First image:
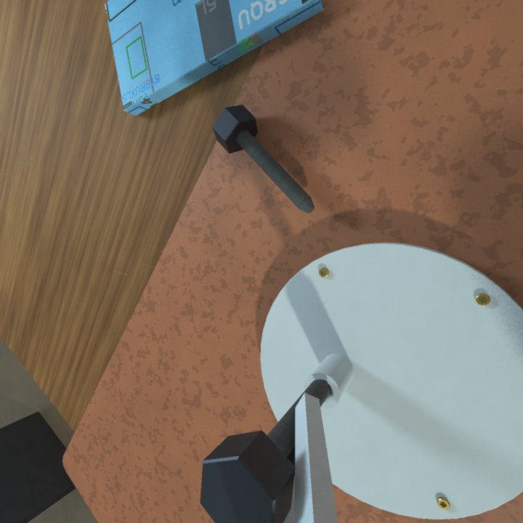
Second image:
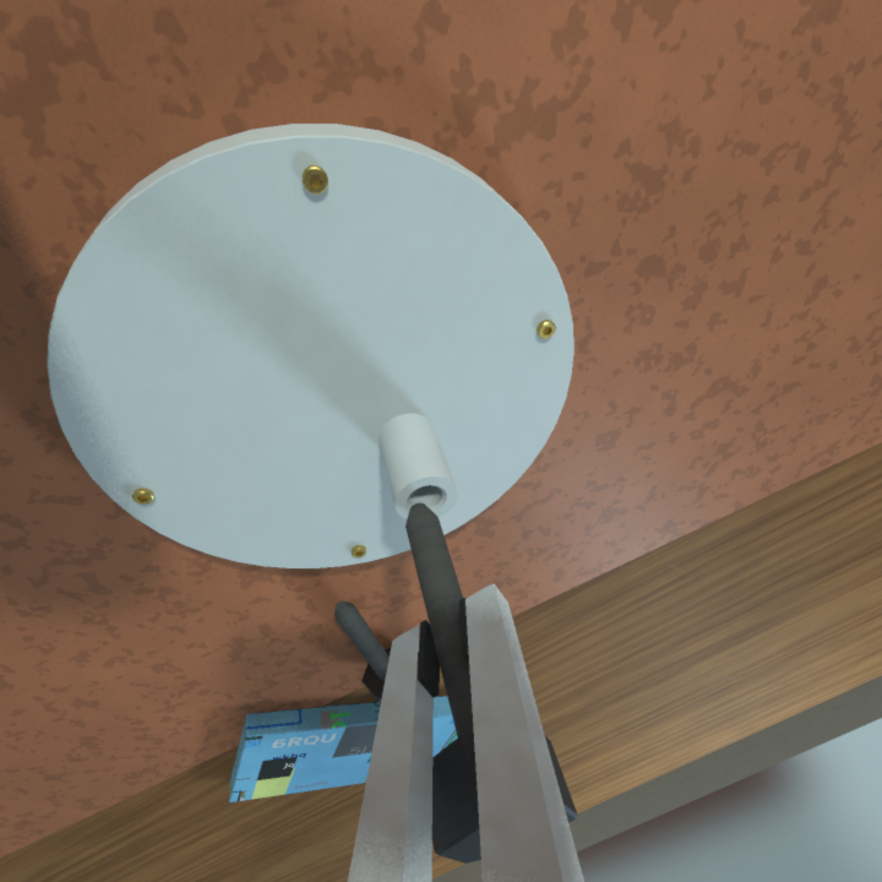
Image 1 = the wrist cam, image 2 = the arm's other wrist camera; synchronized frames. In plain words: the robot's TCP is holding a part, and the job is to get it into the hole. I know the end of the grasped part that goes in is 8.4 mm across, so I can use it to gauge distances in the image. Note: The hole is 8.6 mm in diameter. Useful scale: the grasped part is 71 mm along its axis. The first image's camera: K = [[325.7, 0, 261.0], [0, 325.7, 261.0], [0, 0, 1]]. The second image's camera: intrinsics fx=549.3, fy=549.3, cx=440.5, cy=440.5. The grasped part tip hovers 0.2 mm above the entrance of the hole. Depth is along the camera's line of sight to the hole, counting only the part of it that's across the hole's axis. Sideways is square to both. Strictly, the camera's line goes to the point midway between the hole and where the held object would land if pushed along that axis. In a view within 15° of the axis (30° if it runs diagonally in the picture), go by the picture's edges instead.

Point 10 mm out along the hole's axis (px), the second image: (436, 530)
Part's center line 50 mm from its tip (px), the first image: (272, 452)
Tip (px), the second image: (418, 508)
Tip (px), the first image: (323, 384)

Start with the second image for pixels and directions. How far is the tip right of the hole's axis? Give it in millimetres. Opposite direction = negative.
-2.6

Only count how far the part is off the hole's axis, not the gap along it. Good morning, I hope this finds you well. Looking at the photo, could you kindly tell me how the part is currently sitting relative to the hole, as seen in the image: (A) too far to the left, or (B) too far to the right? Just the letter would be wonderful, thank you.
A
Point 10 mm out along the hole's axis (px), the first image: (314, 401)
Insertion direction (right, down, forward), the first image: [0.48, -0.08, 0.87]
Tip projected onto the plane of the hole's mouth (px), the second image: (418, 508)

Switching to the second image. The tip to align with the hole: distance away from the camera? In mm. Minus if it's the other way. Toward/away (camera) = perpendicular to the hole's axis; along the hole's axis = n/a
-1.9

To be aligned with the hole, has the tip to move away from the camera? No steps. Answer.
No

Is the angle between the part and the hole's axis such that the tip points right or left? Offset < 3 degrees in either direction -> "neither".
neither
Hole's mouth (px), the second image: (426, 500)
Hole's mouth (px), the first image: (321, 390)
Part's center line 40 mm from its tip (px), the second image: (459, 655)
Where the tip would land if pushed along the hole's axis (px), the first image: (323, 384)
